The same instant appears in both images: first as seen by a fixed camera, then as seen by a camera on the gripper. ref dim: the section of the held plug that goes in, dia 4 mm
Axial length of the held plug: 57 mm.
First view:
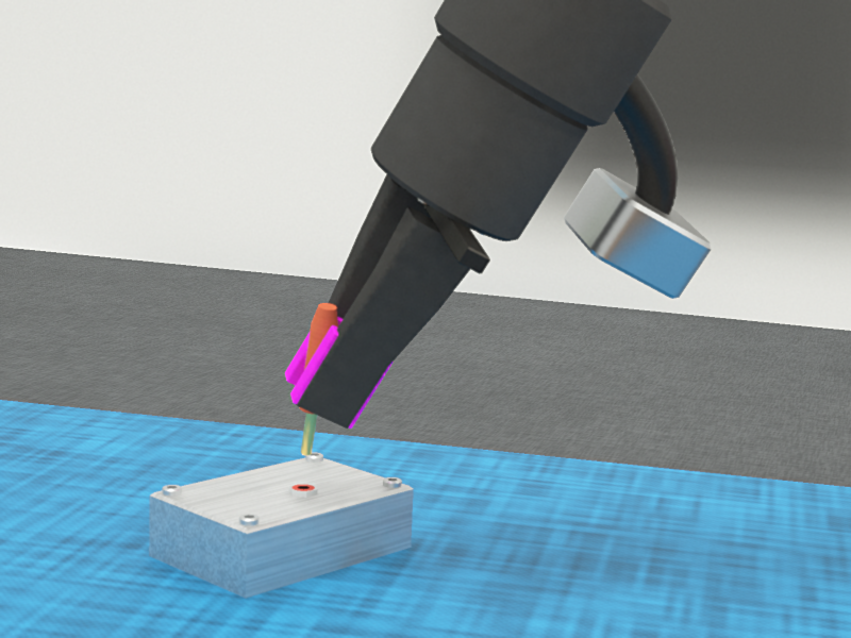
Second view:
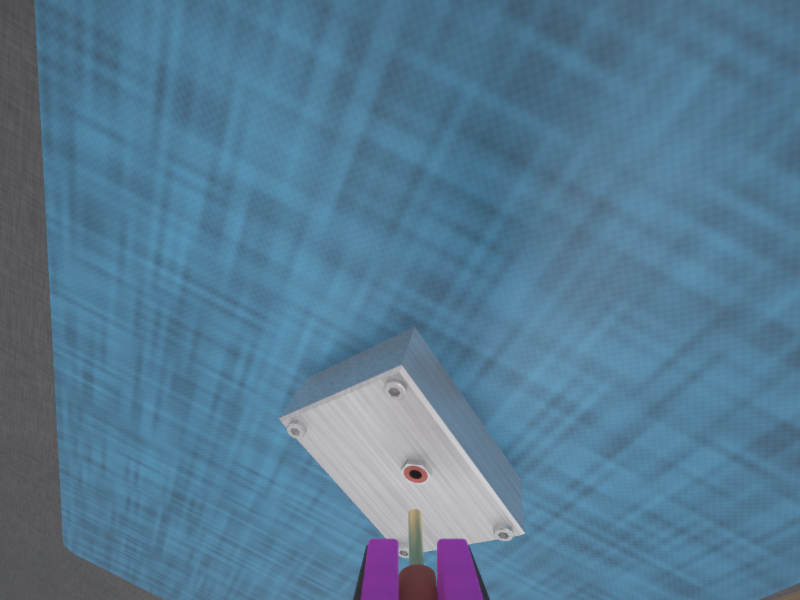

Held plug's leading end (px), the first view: (305, 454)
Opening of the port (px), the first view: (303, 487)
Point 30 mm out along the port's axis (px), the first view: (305, 405)
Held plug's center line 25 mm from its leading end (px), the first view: (315, 390)
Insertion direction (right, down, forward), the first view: [-0.04, 0.98, 0.18]
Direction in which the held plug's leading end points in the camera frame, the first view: [-0.16, 0.92, 0.36]
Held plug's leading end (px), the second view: (414, 511)
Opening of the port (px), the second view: (415, 474)
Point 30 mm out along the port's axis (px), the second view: (395, 572)
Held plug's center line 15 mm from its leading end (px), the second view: (416, 564)
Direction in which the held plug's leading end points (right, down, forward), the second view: [0.00, -0.38, 0.93]
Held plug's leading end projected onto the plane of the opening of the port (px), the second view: (421, 474)
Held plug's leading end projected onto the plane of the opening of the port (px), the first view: (304, 489)
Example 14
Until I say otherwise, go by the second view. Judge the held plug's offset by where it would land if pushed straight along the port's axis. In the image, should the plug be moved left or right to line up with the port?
Left
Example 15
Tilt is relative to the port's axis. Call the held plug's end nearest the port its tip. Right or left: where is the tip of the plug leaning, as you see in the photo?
left
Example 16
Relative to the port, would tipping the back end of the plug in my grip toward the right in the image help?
No
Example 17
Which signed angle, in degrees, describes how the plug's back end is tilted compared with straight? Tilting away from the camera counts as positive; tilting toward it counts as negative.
-6°
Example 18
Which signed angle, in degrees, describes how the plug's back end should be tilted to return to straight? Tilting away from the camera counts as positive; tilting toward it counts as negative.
+6°
